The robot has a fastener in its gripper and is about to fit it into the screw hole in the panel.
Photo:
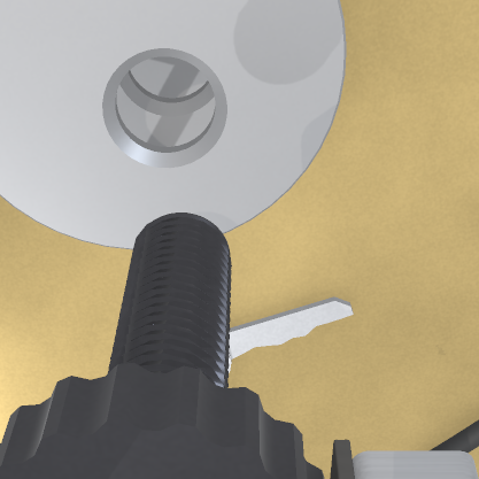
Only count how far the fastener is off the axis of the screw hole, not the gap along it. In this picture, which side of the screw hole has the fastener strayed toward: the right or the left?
It has strayed toward the right.

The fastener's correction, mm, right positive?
-4.9 mm

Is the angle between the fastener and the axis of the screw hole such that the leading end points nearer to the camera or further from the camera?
Further

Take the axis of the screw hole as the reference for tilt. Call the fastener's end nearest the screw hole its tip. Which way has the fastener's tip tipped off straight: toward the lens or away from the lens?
Away from the lens, by 2°.

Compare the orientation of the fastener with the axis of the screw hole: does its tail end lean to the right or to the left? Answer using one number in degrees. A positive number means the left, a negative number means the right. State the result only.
1

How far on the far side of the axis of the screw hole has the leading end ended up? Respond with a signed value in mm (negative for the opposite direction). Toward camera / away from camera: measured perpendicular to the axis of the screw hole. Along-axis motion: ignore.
16.2

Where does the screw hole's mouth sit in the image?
(164, 109)

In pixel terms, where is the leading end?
(182, 255)

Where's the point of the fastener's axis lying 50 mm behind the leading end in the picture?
(162, 431)

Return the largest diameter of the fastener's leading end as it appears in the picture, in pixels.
91 px

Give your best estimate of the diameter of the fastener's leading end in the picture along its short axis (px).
82 px

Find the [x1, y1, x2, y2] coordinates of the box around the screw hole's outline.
[114, 60, 215, 157]

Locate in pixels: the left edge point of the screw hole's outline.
(114, 105)

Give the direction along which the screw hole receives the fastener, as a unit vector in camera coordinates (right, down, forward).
[0.01, -0.50, 0.86]

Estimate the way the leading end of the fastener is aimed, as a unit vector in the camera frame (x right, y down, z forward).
[0.03, -0.48, 0.88]

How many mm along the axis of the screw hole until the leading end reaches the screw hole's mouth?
21.3 mm

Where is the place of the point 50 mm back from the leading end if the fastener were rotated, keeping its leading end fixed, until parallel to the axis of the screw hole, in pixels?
(171, 441)

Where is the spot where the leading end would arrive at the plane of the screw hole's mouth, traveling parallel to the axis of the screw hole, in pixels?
(185, 200)
